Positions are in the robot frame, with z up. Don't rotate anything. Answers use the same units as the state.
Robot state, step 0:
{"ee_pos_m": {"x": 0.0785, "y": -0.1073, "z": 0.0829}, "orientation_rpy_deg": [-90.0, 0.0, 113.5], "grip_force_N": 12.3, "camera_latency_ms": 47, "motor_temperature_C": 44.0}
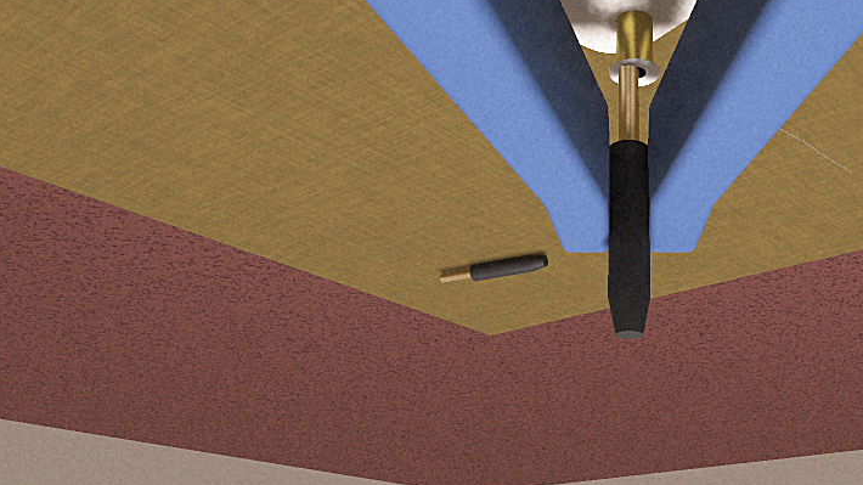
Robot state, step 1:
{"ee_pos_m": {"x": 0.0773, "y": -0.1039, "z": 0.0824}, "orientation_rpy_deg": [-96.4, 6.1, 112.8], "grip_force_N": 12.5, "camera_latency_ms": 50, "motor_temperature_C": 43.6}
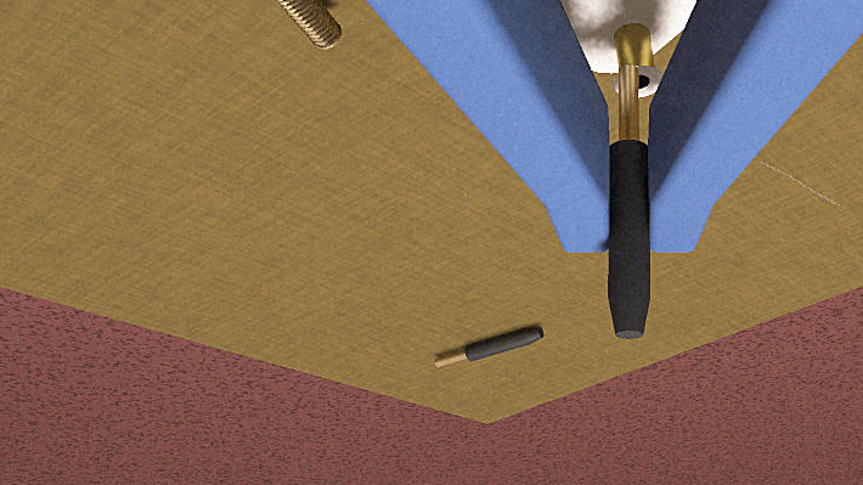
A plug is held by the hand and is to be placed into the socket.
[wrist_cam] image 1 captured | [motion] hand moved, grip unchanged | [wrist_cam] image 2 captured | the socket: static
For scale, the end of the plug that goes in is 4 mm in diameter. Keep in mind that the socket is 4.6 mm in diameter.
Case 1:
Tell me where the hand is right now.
{"x": 0.0773, "y": -0.1039, "z": 0.0824}

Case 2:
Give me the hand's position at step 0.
{"x": 0.0785, "y": -0.1073, "z": 0.0829}

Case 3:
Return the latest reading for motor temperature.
43.6 C
